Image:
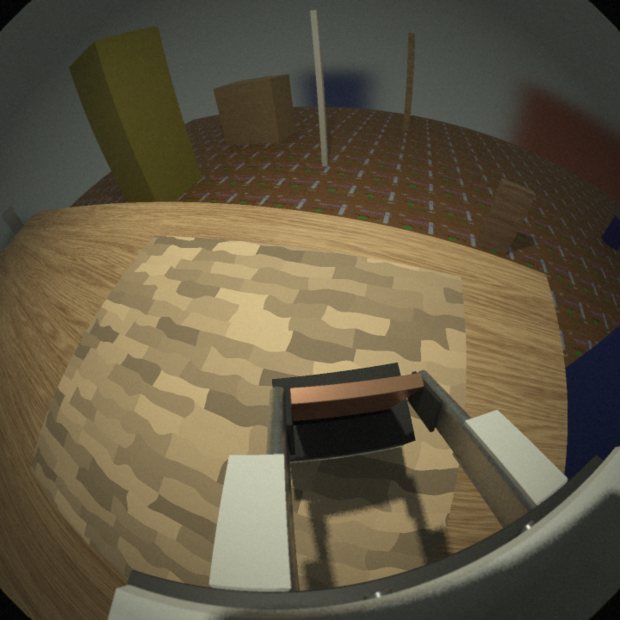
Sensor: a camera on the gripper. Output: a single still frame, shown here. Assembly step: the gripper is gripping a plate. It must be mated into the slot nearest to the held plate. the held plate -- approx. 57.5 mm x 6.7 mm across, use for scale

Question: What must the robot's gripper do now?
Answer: Swing the plate's back end 7° left and 2° up in the image, pivoting on its bottom. Then slide it straight in.
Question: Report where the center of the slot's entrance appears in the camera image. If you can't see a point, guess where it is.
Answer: (341, 412)
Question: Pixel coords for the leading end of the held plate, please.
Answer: (342, 410)
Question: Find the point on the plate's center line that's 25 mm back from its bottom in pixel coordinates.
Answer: (349, 401)
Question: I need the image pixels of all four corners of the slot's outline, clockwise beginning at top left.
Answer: (291, 411), (387, 398), (390, 411), (293, 425)
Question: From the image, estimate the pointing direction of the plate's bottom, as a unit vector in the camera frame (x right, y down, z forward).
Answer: [-0.04, 0.53, 0.85]
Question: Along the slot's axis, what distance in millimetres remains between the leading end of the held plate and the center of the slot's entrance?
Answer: Unclear when looking along the axis: probably 0 to 7 mm. A look from the side would settle it.
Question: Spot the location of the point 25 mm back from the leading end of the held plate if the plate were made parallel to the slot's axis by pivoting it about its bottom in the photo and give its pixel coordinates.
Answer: (344, 400)
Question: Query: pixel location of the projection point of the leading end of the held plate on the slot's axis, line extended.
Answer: (341, 411)
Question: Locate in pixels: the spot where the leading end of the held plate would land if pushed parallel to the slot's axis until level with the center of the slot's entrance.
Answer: (341, 412)
